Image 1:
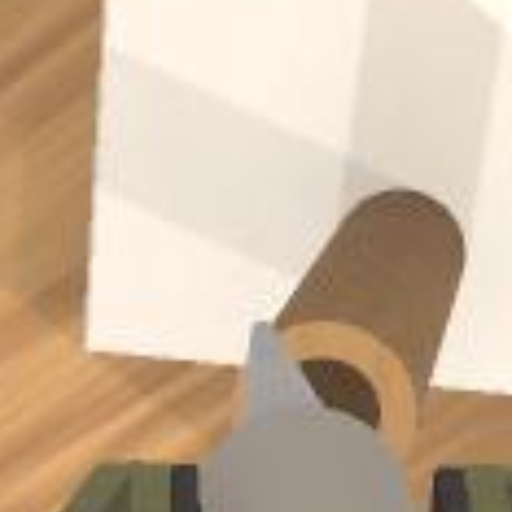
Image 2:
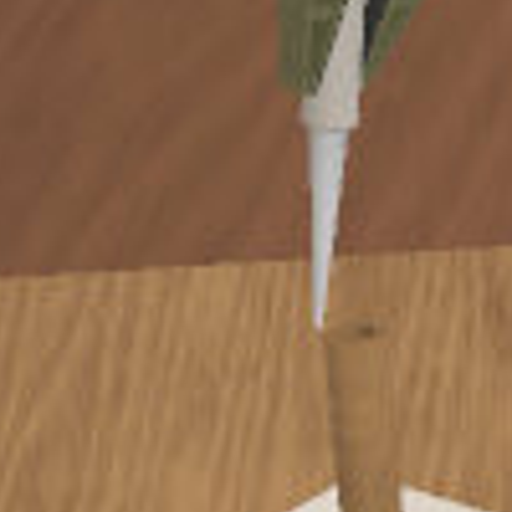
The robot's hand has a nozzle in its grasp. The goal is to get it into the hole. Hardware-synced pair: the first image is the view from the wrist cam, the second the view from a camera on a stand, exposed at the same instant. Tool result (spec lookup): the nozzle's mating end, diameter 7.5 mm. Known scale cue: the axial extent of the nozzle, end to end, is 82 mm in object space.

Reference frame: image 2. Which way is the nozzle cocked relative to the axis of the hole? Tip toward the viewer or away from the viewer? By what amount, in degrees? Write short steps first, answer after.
If it were straight, the nozzle would be seen about 68° from end-on
It's seen about 75° from end-on
Its rear end leans 75 - 68 = 7° away from the viewer, so its tip points toward the viewer
=> 7° toward
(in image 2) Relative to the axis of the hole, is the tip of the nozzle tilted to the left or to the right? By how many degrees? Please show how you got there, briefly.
Tip at (318, 326)
50 mm back along its center line: (331, 77)
If it were straight, that would be at (295, 85)
The difference has a component of 36.8 px to the right
At about 5.21 px/mm, that's 36.8 / 5.21 = 7.1 mm
Its rear end leans asin(7.1 / 50) = 8° that way, so its tip points to the left
=> 8° left
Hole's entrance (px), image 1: (323, 413)
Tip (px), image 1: (262, 330)
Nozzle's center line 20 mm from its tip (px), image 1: (278, 405)
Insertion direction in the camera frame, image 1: [0.17, -0.31, 0.94]
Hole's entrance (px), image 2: (355, 332)
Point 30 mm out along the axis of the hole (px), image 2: (343, 190)
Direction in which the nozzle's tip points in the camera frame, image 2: [-0.08, 0.94, 0.32]
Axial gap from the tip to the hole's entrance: 1.8 mm
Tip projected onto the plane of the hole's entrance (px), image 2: (318, 334)
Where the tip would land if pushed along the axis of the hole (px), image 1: (265, 325)
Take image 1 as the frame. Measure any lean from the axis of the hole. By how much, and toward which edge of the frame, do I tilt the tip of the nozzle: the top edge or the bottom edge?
2° toward the bottom edge
